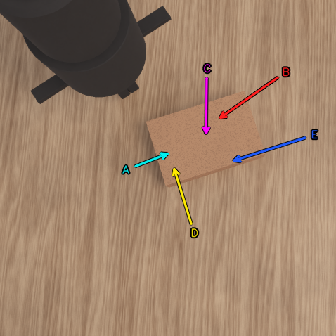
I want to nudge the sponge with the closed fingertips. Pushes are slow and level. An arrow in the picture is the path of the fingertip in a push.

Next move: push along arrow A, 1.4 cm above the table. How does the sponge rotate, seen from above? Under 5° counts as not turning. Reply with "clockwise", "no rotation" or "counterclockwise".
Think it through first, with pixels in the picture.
The push goes from (135, 166) to (167, 153).
In the picture, it goes mostly right.
The center of mass is at (206, 139).
The push's line passes through the center of mass.
Pushing right, through the center of mass, slides it with almost no turn.
Answer: no rotation
